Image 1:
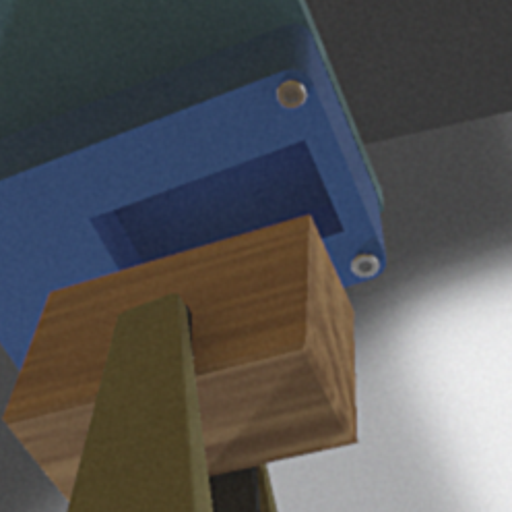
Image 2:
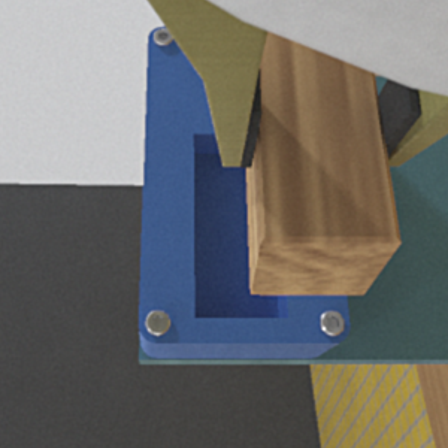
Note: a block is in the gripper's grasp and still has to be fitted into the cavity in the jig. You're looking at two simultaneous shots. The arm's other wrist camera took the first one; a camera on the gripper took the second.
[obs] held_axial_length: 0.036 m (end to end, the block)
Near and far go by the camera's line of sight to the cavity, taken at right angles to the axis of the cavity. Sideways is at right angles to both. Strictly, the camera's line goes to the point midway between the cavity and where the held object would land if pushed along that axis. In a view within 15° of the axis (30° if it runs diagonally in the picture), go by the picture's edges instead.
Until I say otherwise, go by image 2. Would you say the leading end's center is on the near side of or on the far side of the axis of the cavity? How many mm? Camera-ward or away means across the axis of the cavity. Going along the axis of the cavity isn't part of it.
0 mm
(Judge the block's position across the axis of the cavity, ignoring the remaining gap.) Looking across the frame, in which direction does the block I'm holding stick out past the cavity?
To the right.
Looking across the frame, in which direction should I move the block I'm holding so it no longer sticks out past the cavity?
To the left.
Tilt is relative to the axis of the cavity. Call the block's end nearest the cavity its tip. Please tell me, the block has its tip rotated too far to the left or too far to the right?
Too far to the right.
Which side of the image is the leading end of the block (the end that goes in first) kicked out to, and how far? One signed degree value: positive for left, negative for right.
-5°
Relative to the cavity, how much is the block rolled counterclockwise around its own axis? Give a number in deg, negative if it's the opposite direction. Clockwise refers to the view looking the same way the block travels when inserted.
-1
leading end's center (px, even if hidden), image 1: (200, 298)
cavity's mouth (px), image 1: (216, 225)
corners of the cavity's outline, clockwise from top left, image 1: (88, 218), (304, 139), (344, 231), (137, 301)
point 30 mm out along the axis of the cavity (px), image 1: (206, 293)
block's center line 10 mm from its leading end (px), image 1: (195, 332)
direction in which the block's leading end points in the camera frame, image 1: [0.07, -0.59, 0.81]
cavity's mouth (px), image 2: (238, 220)
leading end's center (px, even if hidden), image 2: (297, 180)
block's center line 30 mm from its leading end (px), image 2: (313, 119)
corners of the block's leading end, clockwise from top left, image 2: (246, 86), (334, 85), (358, 291), (254, 291)
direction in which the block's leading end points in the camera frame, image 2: [0.02, 0.51, 0.86]
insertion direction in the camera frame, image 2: [-0.05, 0.46, 0.88]
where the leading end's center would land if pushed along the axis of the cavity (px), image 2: (269, 235)
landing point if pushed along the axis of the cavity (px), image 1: (217, 188)
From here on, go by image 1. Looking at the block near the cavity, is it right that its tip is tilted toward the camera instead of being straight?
Yes
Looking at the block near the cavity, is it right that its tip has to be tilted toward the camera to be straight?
No
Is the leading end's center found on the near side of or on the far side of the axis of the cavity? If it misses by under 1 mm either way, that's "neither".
near side
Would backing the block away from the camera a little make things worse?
No
